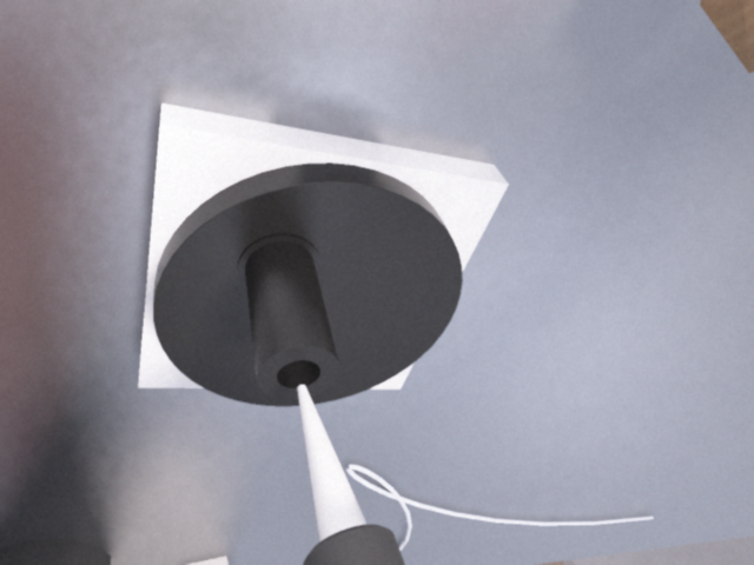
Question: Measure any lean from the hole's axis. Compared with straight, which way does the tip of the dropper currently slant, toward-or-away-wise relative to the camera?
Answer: Away from the camera

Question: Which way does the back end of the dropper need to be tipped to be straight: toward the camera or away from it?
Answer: The back end needs to be tipped away from the camera.

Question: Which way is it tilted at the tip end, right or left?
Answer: left

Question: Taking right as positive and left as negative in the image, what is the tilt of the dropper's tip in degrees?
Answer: -5°

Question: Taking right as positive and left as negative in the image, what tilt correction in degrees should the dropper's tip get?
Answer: 5°

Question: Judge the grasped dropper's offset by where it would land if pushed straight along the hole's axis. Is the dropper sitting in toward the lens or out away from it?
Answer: in

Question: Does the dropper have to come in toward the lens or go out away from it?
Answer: out
